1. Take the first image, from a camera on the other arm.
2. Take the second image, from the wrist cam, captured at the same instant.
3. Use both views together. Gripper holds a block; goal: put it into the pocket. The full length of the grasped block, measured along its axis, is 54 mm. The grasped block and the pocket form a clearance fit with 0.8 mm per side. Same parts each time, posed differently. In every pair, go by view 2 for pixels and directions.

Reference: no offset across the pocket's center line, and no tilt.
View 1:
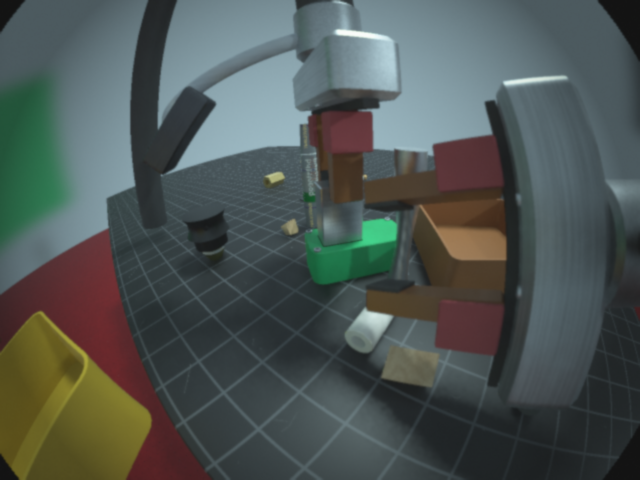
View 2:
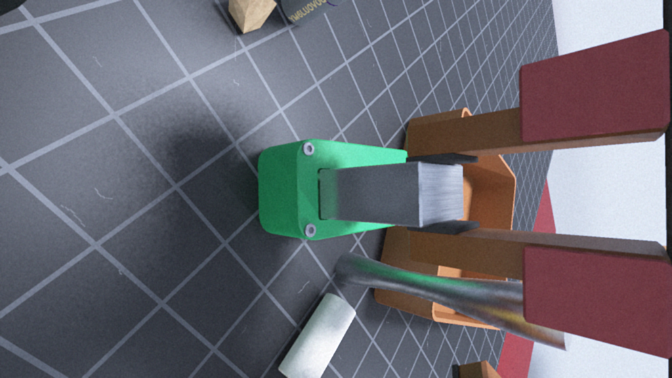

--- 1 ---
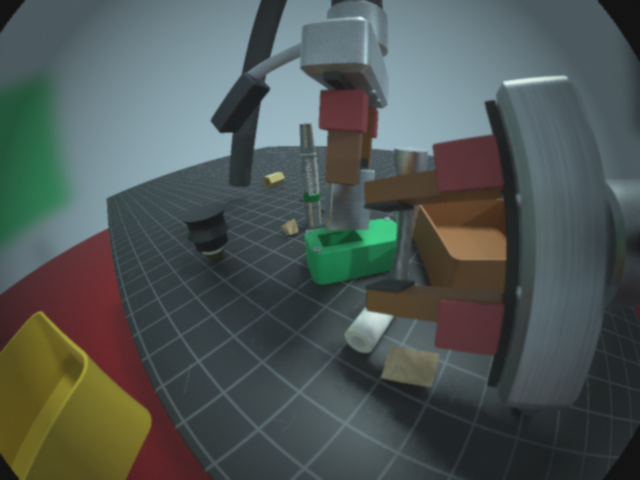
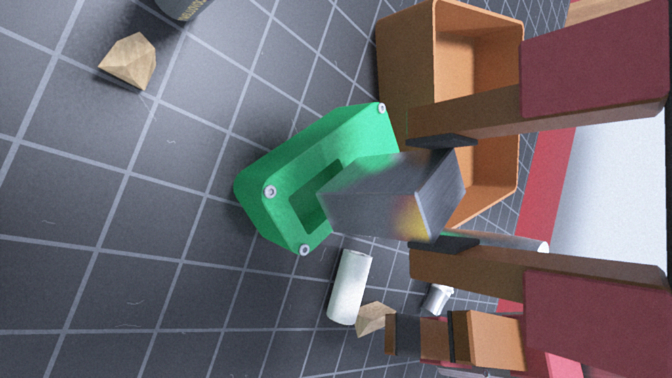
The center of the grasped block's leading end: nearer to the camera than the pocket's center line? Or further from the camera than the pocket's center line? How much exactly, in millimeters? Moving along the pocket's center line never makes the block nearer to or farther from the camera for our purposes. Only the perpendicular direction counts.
4.6 mm further

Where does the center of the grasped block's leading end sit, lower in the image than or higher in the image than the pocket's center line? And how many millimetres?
3.7 mm higher

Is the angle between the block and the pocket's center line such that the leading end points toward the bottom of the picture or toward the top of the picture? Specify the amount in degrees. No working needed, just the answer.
8° down

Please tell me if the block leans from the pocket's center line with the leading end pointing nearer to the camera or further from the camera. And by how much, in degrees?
3° nearer

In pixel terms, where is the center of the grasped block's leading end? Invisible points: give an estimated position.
[345, 193]

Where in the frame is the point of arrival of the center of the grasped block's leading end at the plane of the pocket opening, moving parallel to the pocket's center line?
[331, 190]

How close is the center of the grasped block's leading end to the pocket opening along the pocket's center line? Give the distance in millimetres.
11.7 mm
